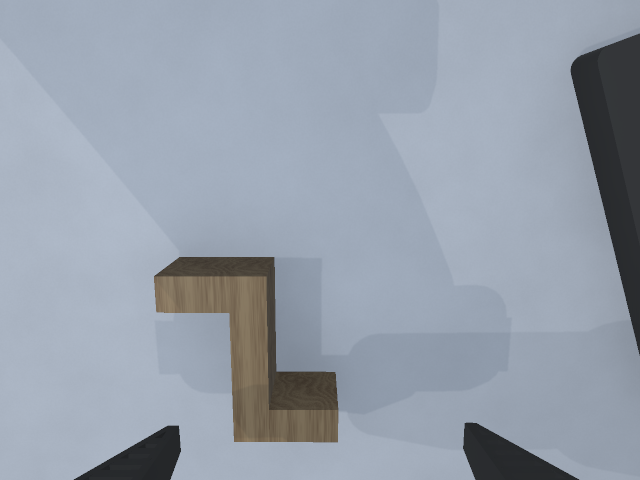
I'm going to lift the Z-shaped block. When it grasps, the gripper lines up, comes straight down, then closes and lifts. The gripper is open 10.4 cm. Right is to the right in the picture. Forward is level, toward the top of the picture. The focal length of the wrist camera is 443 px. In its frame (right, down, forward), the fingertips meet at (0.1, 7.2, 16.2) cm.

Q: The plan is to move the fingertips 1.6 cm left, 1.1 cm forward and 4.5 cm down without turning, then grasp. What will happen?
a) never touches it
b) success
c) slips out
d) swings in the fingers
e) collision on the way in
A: b

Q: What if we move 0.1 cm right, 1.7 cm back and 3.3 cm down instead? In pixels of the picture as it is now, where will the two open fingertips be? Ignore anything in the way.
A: (206, 424) and (439, 422)

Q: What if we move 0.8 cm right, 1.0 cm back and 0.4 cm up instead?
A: (201, 468) and (488, 466)

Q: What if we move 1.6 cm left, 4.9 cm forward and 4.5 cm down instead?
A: (168, 276) and (403, 274)

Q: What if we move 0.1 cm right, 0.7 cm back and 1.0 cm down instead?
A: (191, 439) and (457, 437)

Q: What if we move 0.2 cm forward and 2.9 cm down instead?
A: (200, 390) and (442, 388)
